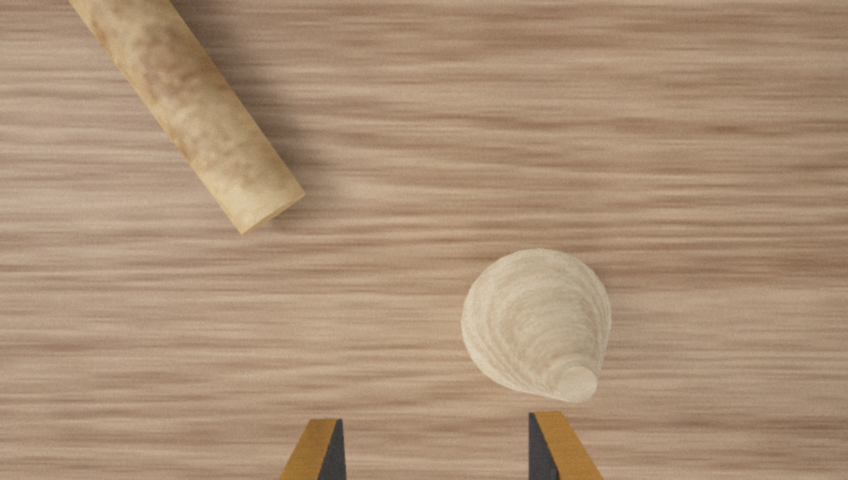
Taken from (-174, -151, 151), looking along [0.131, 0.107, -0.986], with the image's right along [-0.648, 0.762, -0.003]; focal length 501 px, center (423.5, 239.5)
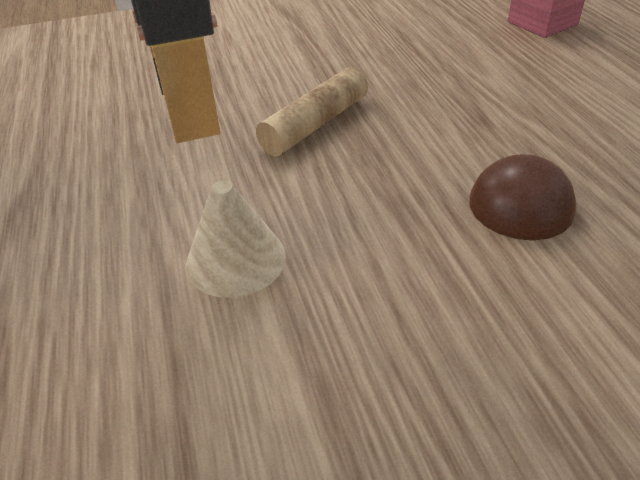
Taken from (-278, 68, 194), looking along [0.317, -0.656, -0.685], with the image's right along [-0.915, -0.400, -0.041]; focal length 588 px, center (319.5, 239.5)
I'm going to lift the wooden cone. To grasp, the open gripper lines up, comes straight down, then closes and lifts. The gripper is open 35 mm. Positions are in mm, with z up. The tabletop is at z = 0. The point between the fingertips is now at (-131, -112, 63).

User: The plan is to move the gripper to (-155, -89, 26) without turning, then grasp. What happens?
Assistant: It's held firmly, and lifts cleanly.

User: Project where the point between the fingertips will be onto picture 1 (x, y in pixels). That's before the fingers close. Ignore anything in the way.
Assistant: (558, 364)

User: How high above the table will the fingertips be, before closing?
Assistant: 26 mm

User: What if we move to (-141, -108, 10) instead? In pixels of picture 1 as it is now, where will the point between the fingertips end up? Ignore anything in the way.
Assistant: (463, 336)

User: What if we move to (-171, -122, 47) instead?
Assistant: (519, 254)

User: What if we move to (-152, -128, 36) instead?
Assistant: (438, 291)

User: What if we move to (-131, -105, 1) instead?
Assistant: (448, 354)
